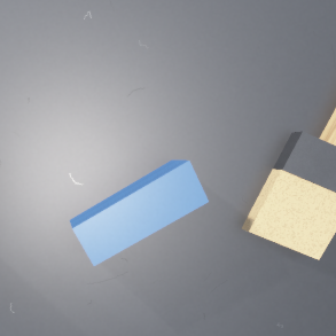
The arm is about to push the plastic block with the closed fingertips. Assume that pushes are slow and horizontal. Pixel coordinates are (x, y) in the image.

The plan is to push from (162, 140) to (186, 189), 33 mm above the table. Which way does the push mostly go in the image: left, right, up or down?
down

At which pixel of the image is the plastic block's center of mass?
(134, 211)

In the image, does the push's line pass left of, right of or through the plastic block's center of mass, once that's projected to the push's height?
Right of it

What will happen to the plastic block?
It slides, and turns clockwise by about 30° (seen from above).
